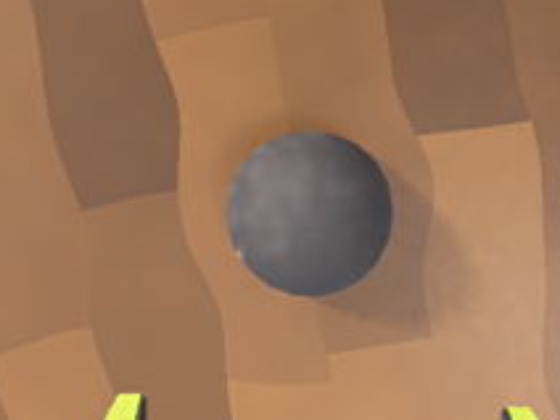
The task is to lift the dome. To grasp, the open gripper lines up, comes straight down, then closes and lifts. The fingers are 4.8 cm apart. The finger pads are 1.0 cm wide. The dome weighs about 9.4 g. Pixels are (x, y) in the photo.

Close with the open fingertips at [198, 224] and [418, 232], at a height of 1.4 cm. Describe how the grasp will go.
It slips out of the fingers as they lift.
